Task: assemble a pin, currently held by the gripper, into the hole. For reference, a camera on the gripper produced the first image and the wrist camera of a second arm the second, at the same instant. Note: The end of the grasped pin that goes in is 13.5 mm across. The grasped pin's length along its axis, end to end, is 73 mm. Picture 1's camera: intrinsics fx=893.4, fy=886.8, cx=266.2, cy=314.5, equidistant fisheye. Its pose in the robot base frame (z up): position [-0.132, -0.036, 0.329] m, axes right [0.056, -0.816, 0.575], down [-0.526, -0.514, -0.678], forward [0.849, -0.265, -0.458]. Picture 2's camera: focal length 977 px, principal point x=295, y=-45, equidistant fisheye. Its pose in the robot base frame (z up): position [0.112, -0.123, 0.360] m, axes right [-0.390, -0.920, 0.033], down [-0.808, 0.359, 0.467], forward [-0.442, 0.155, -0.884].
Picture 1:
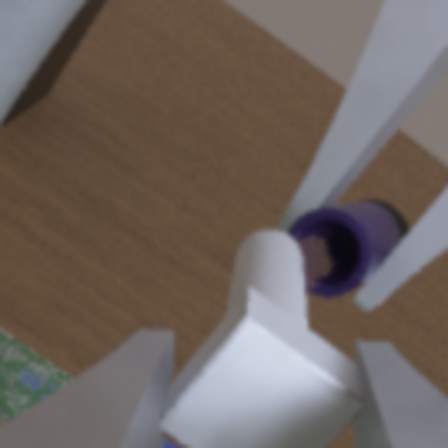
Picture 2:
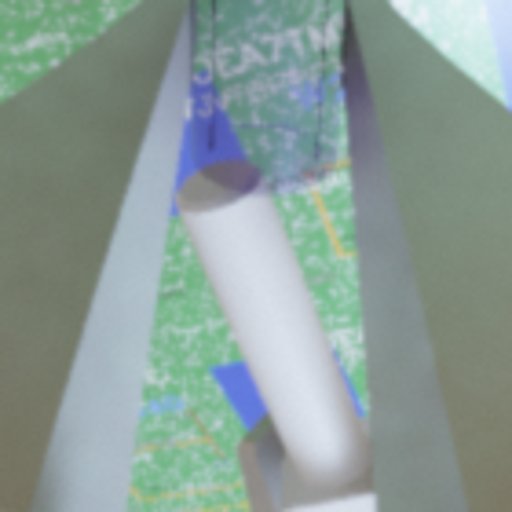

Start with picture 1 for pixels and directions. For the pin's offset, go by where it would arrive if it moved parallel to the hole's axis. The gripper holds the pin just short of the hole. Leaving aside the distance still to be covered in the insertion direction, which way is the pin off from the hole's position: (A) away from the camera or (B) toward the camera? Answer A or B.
A
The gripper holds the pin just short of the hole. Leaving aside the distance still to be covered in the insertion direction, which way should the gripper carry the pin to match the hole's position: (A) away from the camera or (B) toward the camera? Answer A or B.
B
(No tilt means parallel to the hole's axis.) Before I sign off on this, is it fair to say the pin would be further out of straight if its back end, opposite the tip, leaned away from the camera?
No
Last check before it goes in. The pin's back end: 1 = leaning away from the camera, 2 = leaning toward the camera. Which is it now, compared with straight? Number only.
2
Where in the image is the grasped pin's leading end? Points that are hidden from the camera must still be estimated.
x=269, y=260
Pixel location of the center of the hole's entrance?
x=325, y=253
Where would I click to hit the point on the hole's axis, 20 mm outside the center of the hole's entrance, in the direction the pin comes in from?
x=297, y=263
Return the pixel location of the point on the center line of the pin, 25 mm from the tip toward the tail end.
x=267, y=298
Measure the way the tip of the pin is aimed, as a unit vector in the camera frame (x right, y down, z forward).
[0.02, -0.33, 0.94]
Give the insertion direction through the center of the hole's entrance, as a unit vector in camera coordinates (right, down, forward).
[0.33, -0.16, 0.93]
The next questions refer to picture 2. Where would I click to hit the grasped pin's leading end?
x=215, y=180
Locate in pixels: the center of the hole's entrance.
x=264, y=156
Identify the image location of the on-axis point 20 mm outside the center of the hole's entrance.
x=259, y=271
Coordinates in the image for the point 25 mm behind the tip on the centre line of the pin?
x=270, y=311
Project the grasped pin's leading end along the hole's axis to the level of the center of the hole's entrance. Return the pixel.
x=216, y=128
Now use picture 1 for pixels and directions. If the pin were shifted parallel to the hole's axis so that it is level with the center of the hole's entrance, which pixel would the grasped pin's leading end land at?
x=282, y=256
